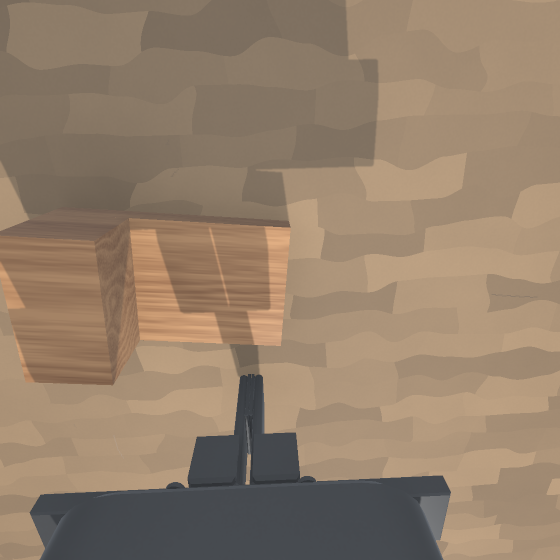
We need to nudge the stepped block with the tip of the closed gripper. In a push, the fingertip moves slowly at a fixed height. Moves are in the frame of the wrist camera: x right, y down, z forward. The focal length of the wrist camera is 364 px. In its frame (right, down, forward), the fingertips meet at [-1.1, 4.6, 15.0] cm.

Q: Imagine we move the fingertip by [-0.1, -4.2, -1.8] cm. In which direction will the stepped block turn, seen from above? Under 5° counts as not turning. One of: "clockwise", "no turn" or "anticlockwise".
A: anticlockwise
